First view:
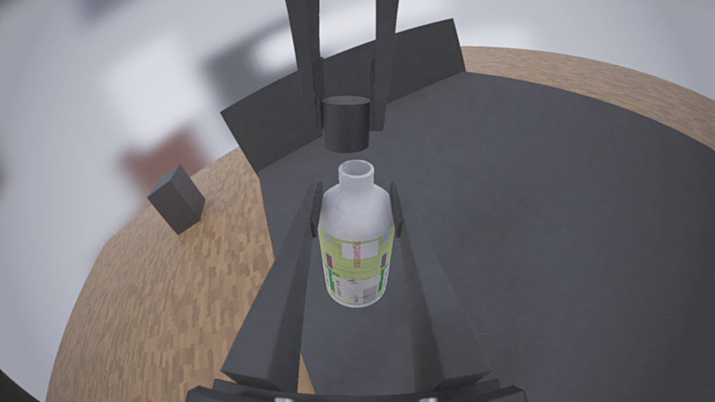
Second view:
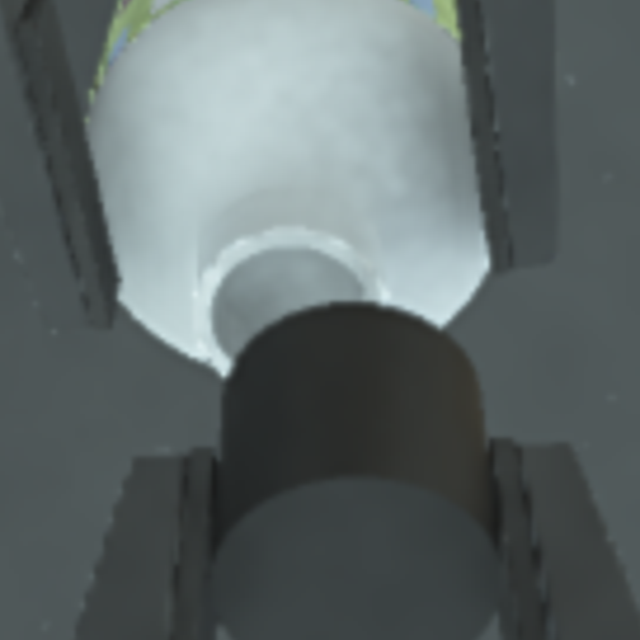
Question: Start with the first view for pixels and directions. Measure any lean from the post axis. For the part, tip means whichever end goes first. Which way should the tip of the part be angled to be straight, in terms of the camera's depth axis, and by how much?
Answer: Away from the camera, 5°

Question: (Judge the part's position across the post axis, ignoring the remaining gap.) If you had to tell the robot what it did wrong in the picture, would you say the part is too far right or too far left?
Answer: I'd say it's too far left.

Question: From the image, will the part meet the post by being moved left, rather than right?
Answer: No

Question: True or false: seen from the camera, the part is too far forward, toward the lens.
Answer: False

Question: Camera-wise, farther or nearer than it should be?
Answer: Farther

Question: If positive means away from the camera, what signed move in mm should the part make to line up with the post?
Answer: -3.1 mm
